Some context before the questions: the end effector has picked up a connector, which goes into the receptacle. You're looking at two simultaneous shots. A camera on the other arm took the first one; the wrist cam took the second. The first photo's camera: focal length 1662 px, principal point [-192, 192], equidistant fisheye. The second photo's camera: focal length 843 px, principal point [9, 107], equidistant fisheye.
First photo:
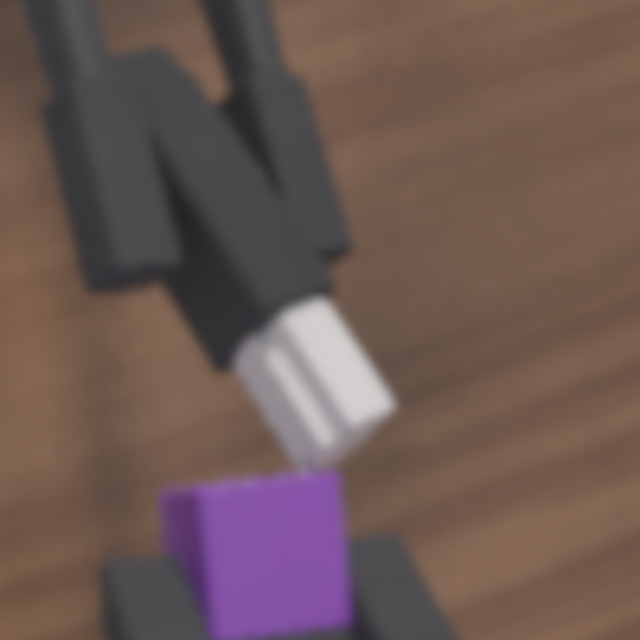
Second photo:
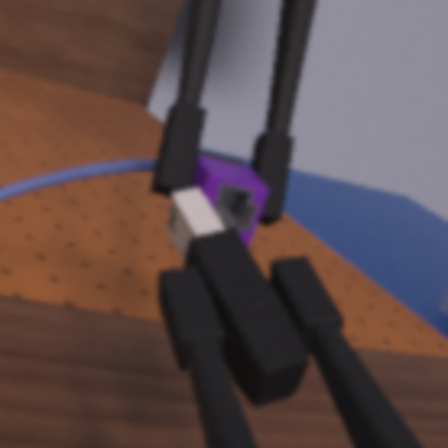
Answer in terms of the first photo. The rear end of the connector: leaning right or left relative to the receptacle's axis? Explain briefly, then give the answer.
Leading end at [348, 441]
30 mm back along its center line: [210, 228]
If it were straight, that would be at [315, 176]
The difference has a component of 110.9 px left
At about 8.64 px/mm, that's 110.9 / 8.64 = 12.8 mm
Its rear end leans asin(12.8 / 30) = 25° that way, so its leading end points right
So: Left
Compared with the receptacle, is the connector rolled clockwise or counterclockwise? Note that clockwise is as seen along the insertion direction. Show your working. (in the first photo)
Across its leading end, its midline runs from [320, 454] to [374, 429]
Matched to the receptacle, that would run from [315, 459] to [379, 424]
So it's rolled about 17° counterclockwise
So: Counterclockwise
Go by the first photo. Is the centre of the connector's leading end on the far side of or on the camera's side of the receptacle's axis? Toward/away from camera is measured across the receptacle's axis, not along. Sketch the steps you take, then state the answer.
The first photo: leading end at [348, 441], receptacle at [246, 482]
The second photo: leading end at [182, 208], receptacle at [229, 212]
Let g be the gap along the axis, d the offset away from the first photo's camera, and s the offset to the right in the first photo
s ≈ 11.7 mm
In the first photo it looks 3.1 mm out along the axis: 1.0 g = 3.1
In the second photo it looks -8.7 mm across the axis (right is positive): -0.94 d - 0.33 s = -8.7
Solving: g = 3.1 mm, d = 5.1 mm
So: Far side
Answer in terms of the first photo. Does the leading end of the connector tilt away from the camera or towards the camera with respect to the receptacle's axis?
Towards
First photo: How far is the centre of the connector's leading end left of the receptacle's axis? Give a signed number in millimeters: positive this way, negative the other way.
-11.7
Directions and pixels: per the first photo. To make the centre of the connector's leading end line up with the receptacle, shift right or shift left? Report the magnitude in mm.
Left, 11.7 mm
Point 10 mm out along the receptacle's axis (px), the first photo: [236, 390]
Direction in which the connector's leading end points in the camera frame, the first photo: [0.43, 0.78, -0.46]
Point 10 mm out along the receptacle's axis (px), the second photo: [239, 227]
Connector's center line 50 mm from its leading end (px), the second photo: [276, 375]
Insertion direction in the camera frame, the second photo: [0.01, -0.23, 0.97]
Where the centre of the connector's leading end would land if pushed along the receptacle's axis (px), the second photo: [179, 204]
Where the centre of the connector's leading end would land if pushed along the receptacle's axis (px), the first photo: [350, 469]
